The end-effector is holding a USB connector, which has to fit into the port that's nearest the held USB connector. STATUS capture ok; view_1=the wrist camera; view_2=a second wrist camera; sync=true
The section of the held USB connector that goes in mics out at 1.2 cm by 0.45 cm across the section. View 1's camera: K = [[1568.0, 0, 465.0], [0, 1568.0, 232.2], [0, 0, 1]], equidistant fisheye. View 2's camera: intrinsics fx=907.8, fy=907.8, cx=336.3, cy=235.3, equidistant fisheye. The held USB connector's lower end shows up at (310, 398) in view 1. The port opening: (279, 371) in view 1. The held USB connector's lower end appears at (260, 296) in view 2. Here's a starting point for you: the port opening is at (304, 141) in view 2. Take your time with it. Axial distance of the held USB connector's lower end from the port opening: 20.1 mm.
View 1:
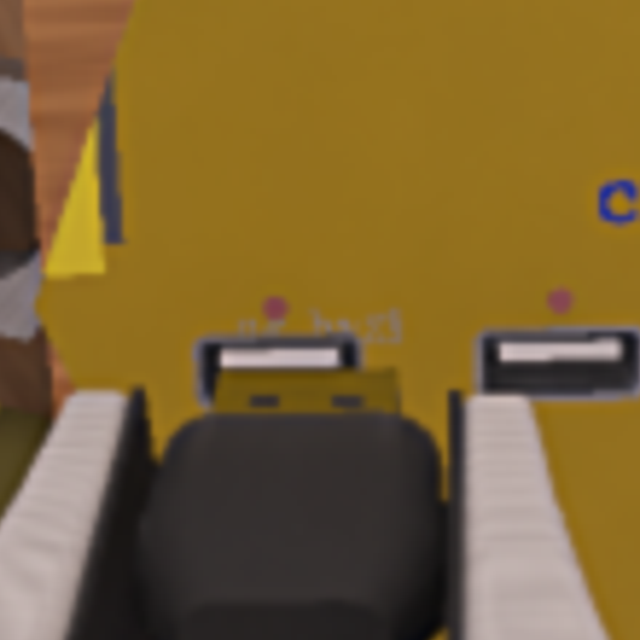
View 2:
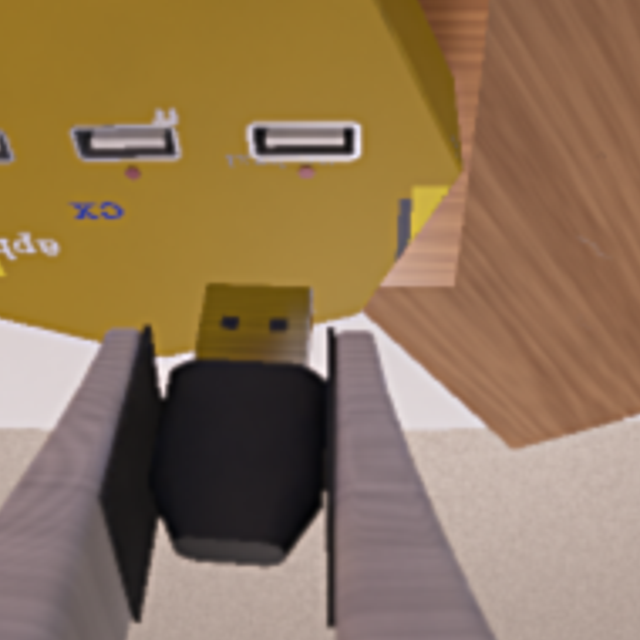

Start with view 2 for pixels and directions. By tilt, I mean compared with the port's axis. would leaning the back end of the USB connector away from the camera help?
yes
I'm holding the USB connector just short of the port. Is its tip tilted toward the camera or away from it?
Away from the camera.
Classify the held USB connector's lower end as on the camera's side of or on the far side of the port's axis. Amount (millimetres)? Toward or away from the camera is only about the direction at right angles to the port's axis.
5.0 mm to the far side
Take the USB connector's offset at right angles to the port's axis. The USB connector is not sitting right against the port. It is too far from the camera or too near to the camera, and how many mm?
Too far from the camera, by 5.0 mm.
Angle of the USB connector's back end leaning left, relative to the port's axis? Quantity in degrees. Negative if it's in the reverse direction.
2
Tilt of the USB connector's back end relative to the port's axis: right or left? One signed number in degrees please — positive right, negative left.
-2
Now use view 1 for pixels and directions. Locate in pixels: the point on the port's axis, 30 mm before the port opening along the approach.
(235, 518)
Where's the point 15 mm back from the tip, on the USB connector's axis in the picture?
(300, 500)
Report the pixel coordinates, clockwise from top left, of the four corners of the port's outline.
(199, 342), (356, 339), (359, 400), (203, 403)
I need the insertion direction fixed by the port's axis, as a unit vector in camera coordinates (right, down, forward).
[-0.02, -0.22, 0.98]
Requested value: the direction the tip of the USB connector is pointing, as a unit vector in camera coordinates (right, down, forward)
[-0.05, -0.30, 0.95]
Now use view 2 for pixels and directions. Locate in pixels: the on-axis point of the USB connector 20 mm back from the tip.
(240, 450)
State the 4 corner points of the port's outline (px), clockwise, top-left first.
(251, 126), (355, 125), (356, 155), (255, 156)
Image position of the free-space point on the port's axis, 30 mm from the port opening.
(291, 350)
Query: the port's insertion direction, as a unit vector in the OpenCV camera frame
[0.02, -0.78, 0.63]
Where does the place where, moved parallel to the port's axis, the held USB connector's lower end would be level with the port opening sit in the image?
(272, 166)
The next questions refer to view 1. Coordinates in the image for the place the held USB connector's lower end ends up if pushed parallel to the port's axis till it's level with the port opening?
(329, 317)
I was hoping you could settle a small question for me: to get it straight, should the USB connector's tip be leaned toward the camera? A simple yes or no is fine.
No
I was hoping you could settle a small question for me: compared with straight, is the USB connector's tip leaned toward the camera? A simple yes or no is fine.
Yes
